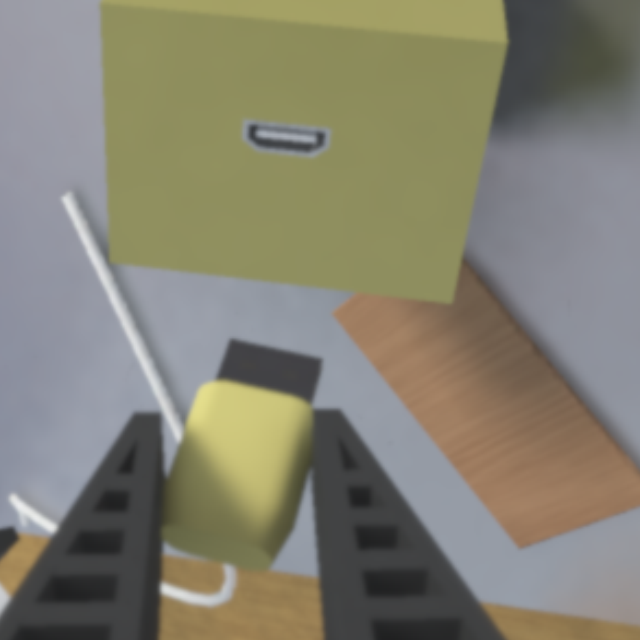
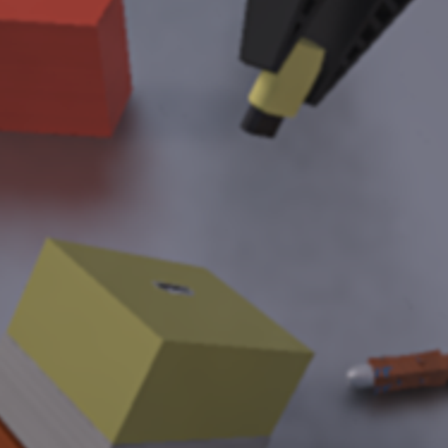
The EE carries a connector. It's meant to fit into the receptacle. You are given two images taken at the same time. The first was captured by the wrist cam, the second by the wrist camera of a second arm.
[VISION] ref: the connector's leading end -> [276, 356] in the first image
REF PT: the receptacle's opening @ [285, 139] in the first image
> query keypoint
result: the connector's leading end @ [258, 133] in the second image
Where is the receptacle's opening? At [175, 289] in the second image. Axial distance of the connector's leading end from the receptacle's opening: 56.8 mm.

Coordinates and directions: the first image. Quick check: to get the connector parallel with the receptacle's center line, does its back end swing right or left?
Right
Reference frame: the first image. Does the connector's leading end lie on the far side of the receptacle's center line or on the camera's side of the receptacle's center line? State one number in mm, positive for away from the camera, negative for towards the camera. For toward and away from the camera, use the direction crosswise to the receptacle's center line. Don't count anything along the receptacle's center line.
-0.7
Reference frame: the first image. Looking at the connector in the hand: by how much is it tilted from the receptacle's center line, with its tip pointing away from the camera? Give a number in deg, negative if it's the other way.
-9
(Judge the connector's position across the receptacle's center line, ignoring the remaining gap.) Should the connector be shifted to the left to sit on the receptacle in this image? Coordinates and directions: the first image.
Yes
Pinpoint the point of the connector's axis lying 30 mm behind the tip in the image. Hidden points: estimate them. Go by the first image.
[218, 538]
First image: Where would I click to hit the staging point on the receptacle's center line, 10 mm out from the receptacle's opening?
[280, 170]
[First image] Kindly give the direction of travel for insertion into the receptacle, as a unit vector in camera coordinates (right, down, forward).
[0.14, -0.60, 0.79]
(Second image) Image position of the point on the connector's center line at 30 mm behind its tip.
[303, 46]
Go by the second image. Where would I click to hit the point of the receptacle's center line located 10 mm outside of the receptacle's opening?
[188, 262]
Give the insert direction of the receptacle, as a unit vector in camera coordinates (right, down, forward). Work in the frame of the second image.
[-0.46, 0.86, 0.24]
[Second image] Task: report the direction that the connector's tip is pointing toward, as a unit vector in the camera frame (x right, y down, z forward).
[-0.47, 0.77, 0.43]
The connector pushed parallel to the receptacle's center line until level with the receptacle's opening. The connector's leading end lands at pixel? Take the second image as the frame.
[183, 289]
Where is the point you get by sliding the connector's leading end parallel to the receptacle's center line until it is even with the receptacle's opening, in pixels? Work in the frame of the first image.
[307, 139]
